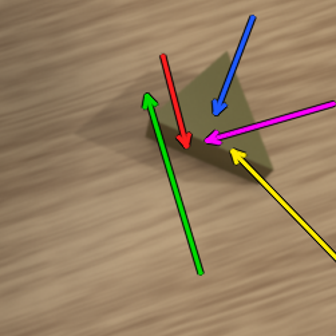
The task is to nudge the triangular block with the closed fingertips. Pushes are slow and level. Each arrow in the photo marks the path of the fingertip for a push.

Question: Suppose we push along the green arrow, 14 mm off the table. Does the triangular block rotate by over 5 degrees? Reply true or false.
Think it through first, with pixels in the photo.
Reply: The push goes from (200, 273) to (146, 95).
In the photo, it goes mostly up.
The center of mass is at (211, 121).
The push's line passes left of the center of mass.
Pushing up, left of the center of mass, turns it clockwise.
Answer: true
